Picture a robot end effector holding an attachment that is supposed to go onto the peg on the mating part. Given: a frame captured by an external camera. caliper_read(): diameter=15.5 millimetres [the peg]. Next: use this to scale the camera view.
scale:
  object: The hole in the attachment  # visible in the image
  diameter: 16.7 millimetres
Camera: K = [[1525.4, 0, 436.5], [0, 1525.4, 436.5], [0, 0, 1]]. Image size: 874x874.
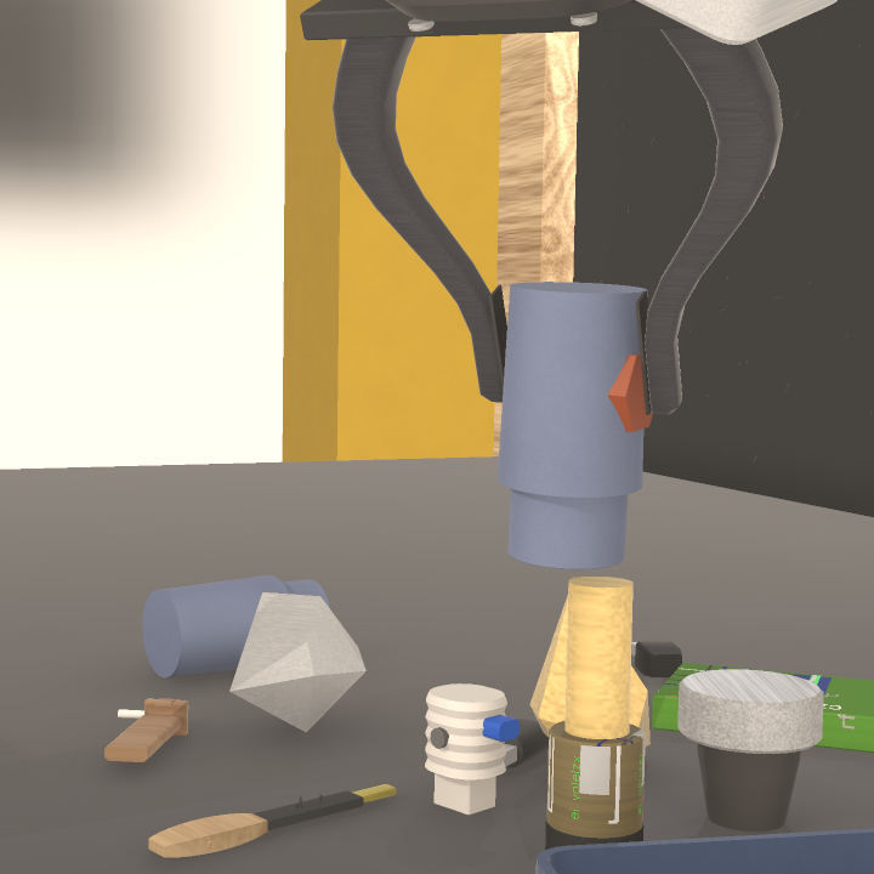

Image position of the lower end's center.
[566, 554]
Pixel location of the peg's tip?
[600, 581]
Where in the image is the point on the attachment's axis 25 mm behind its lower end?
[570, 450]
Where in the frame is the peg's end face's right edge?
[633, 583]
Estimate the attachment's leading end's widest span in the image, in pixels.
116
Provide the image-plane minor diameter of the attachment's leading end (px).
29
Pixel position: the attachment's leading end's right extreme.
[624, 558]
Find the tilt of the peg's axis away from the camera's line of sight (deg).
80
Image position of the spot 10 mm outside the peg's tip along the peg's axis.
[601, 540]
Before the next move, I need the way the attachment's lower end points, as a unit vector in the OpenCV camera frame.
[-0.03, 0.98, 0.17]
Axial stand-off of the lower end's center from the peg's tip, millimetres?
7 mm
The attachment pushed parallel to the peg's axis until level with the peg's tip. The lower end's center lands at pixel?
[565, 585]
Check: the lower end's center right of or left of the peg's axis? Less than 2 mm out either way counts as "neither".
Left
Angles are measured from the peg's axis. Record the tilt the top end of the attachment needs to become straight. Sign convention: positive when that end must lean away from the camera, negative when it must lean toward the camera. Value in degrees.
5°
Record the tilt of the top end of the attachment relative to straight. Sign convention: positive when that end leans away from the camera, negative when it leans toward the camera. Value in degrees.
-5°
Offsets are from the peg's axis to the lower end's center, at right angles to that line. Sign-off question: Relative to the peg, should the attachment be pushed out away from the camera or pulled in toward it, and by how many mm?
Out away from the camera, 7 mm
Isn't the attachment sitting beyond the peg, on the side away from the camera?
No
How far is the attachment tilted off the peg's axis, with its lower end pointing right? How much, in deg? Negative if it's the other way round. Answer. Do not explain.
-1
